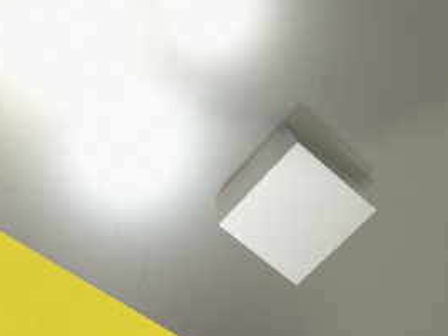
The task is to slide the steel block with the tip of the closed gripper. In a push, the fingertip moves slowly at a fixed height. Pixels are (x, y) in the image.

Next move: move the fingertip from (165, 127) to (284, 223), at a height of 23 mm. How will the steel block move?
It slides, and turns counterclockwise by about 35° (seen from above).
